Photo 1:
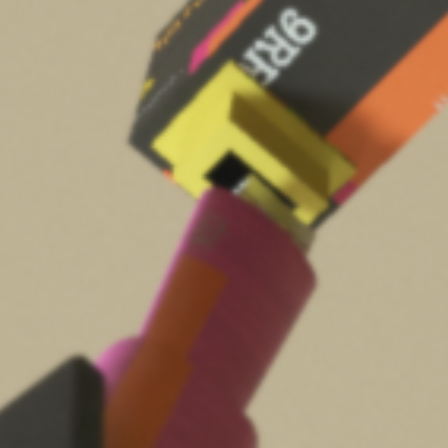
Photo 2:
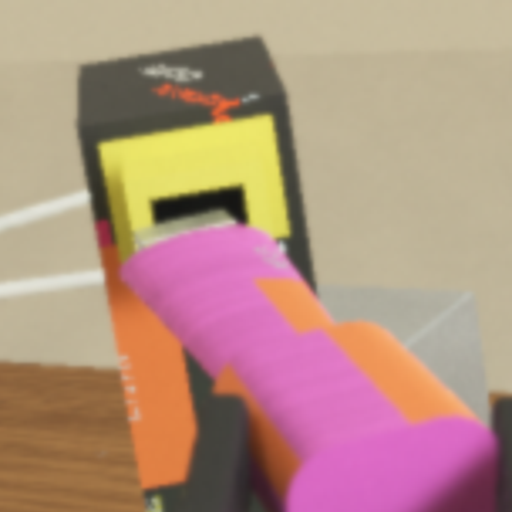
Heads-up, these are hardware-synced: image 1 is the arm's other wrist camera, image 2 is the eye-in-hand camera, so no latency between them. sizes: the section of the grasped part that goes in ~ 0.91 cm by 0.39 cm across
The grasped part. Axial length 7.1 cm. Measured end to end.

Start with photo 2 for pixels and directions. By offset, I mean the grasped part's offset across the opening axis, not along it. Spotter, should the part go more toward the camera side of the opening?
Yes

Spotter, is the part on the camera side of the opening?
No

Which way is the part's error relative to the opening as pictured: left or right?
Left

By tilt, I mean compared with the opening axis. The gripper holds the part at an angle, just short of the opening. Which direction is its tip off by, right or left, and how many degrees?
Left, 9.3 degrees

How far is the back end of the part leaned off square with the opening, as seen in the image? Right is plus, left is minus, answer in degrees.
9.3°

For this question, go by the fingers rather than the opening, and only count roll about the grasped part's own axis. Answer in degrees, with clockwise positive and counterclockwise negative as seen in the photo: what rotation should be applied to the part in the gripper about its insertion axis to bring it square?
+9.7°

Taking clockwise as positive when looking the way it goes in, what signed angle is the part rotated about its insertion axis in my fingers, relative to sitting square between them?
-9.7°

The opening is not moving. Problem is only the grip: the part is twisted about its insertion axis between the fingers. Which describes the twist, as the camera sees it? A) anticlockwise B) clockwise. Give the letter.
A
